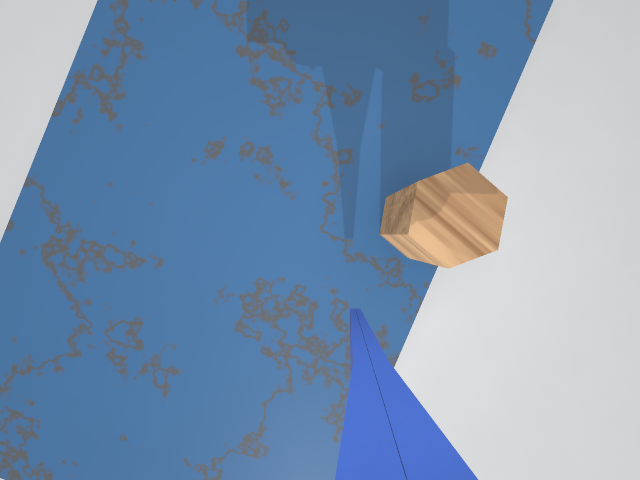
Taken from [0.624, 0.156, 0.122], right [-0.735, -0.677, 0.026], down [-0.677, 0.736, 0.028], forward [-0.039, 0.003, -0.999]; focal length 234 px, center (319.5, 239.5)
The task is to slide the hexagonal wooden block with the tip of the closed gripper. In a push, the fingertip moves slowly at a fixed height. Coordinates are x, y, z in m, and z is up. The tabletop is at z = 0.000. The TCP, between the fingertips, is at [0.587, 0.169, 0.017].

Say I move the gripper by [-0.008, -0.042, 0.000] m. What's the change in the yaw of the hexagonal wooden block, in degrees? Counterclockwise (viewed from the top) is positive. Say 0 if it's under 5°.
13
